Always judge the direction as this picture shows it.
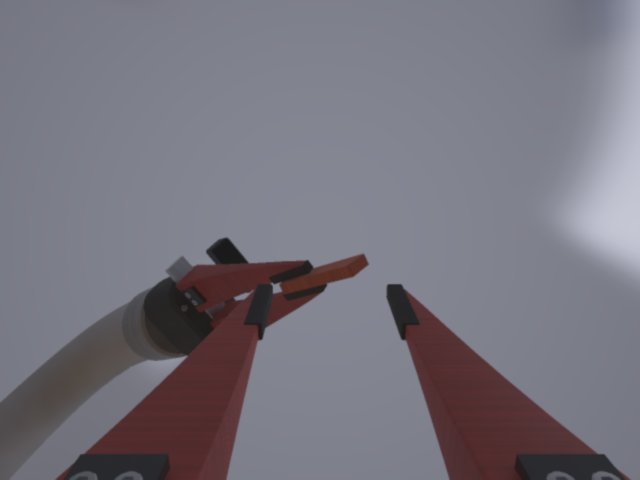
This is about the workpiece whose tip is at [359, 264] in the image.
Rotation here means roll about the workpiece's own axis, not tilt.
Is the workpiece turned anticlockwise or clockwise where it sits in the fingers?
Clockwise
